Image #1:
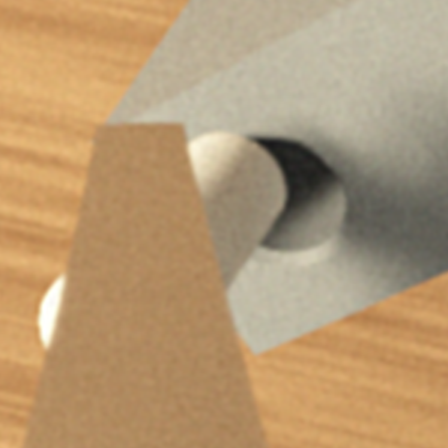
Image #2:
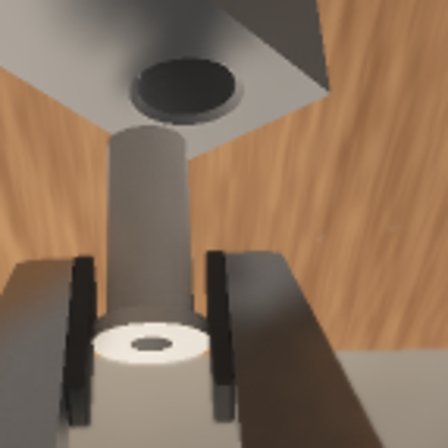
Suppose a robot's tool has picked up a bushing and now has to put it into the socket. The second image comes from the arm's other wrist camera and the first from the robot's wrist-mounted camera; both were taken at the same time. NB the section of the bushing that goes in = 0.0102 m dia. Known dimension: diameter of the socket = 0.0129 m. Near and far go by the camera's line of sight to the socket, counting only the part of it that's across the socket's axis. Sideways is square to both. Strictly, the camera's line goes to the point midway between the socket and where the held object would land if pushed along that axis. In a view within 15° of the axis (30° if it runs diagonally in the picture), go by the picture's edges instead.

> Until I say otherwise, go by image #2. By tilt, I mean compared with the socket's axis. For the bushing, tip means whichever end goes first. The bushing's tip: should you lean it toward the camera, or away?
away
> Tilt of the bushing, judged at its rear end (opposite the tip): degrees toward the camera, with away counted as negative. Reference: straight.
-4.2°
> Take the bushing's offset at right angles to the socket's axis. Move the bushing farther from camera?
No
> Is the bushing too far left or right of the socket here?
left
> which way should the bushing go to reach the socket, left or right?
right
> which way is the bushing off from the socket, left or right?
left
